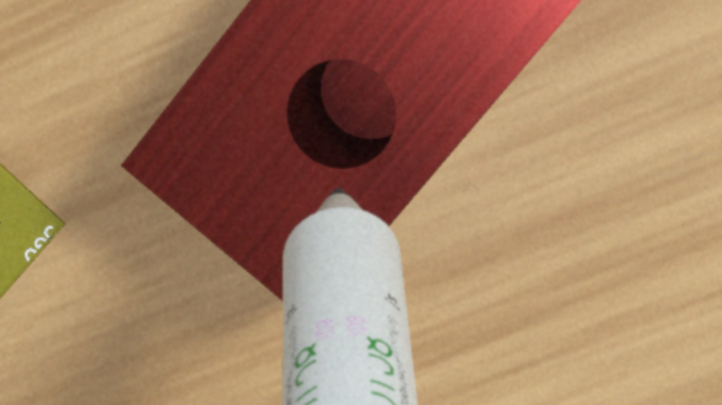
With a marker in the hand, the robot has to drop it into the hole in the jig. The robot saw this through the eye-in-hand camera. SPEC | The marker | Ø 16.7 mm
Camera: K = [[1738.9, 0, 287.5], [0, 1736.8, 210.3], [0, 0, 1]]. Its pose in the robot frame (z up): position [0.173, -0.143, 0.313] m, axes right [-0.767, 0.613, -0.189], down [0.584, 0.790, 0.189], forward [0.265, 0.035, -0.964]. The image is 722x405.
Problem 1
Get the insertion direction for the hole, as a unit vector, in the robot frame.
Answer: [0.00, 0.00, -1.00]
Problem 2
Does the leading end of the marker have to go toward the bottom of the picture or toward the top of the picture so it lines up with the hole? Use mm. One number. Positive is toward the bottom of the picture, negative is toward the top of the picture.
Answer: -9.5
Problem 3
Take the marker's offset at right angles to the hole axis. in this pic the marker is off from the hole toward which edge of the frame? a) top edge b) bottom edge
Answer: b
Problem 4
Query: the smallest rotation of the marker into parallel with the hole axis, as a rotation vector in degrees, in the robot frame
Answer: [20, -3, 0]
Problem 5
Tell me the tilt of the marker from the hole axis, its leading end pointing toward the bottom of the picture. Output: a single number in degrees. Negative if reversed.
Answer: -18
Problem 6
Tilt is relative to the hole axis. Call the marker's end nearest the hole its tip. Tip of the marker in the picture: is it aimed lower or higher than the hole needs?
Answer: higher
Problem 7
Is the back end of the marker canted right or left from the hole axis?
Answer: Right
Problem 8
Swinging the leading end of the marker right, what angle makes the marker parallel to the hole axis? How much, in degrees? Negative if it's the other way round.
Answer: 10
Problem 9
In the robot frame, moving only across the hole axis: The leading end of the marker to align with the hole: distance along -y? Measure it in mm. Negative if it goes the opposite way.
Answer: 9.0
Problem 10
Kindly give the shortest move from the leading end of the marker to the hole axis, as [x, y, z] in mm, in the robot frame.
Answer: [-4.0, -9.0, 0.0]
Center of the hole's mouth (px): (341, 114)
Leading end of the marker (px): (338, 192)
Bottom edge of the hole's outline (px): (340, 168)
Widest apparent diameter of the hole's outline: 111 px
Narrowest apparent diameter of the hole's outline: 108 px
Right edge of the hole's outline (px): (396, 115)
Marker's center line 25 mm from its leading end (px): (342, 277)
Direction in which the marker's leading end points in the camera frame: [0.00, -0.48, 0.88]
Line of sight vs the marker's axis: 28 degrees
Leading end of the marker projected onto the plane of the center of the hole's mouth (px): (355, 173)
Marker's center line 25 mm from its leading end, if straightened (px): (309, 225)
